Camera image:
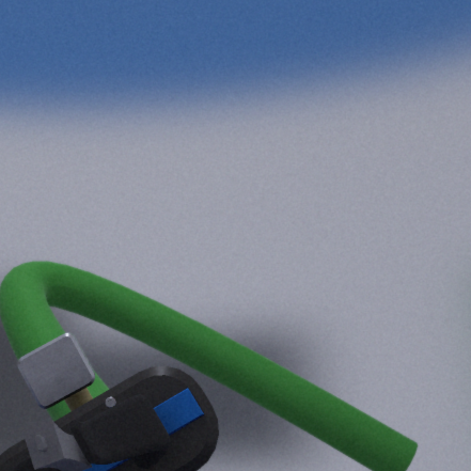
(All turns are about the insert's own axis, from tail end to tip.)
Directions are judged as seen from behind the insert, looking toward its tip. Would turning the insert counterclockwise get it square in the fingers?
no
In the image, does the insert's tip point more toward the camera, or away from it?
toward
